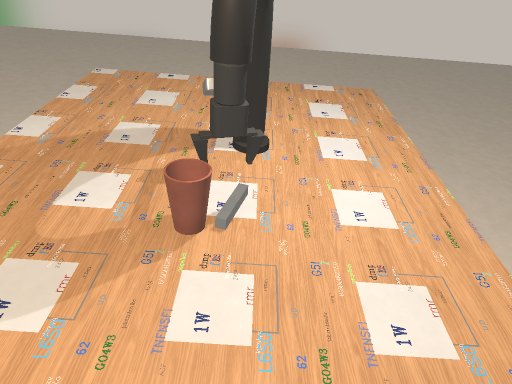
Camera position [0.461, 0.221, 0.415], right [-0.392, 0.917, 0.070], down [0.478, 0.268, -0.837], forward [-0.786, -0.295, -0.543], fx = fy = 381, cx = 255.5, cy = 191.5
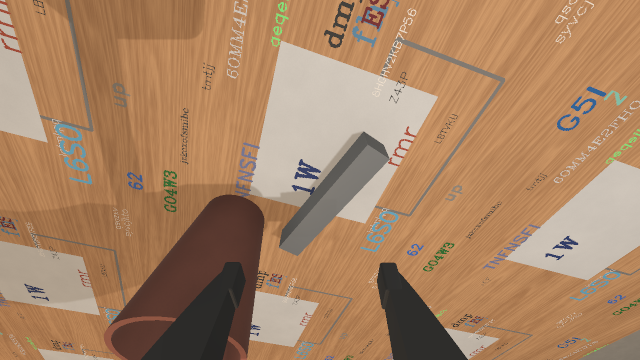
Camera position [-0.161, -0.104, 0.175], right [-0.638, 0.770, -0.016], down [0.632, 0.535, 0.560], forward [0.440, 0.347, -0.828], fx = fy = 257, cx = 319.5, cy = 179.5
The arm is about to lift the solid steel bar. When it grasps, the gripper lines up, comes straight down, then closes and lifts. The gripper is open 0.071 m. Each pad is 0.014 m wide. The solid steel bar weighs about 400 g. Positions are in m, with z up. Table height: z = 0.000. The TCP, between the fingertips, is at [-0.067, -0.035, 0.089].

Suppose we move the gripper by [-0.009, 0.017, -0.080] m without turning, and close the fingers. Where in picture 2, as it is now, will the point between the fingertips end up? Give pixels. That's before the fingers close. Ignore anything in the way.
[339, 189]

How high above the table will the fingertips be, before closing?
0.009 m

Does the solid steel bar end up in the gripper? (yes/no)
yes

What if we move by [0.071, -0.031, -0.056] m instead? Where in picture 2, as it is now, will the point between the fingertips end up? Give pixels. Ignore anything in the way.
[227, 238]

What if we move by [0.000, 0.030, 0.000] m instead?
[352, 293]
